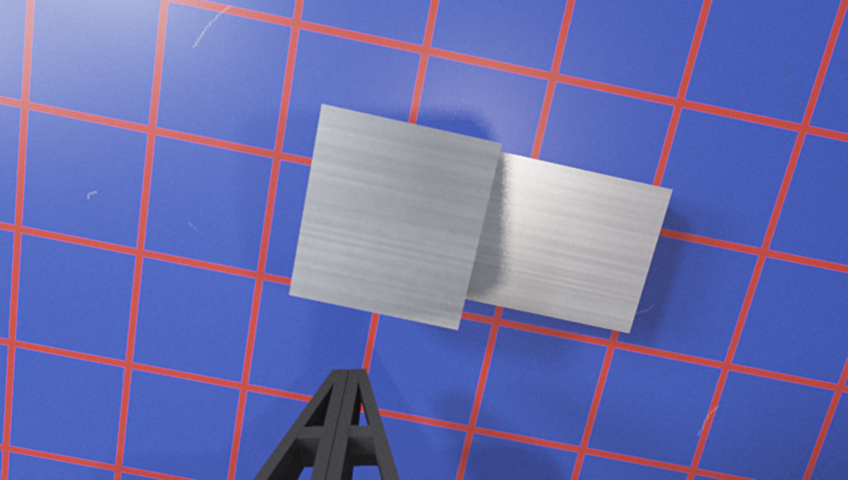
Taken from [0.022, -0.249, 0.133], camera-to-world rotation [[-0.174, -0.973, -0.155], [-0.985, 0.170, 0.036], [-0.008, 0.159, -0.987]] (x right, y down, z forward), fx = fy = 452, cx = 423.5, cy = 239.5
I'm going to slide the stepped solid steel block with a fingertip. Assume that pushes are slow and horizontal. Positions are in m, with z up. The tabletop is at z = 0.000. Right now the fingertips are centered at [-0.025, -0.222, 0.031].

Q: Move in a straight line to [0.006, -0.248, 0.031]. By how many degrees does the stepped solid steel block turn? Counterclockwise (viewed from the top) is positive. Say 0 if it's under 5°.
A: -7

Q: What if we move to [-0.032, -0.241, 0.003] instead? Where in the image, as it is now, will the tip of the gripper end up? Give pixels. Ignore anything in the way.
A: [431, 347]
